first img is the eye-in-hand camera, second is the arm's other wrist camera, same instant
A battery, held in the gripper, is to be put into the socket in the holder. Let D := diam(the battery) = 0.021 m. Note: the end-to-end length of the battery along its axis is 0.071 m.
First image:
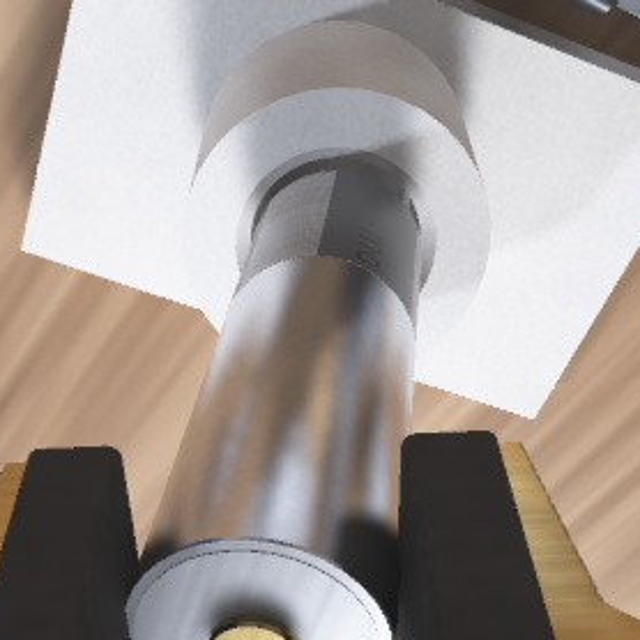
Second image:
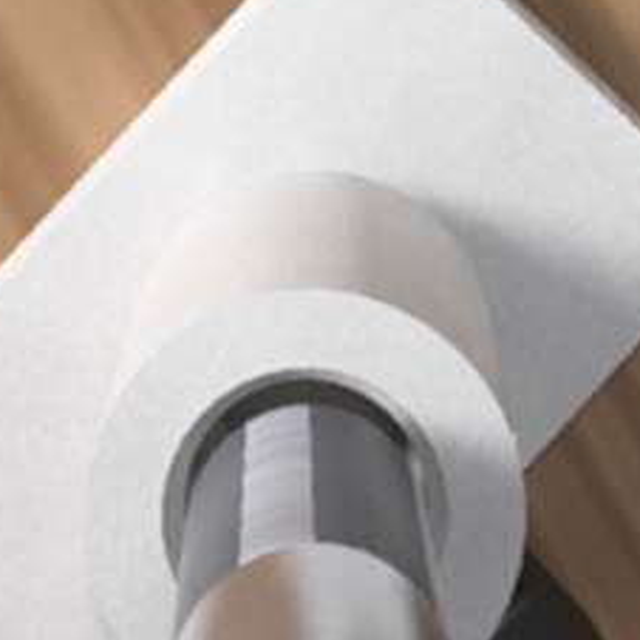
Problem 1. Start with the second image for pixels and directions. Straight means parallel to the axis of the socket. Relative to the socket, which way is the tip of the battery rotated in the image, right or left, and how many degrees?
Left, 2 degrees
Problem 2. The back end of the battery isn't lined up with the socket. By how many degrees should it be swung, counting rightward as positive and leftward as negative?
-2°
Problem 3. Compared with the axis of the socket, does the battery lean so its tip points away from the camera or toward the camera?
away
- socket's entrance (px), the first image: (335, 248)
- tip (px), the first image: (337, 252)
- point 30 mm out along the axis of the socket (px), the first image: (338, 369)
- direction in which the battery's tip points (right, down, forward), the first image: [0.14, -0.64, 0.76]
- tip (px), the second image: (306, 531)
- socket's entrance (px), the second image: (305, 514)
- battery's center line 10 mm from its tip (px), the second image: (308, 594)
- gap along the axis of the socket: 2 mm
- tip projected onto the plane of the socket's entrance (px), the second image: (306, 518)
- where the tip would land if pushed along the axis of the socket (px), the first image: (337, 246)
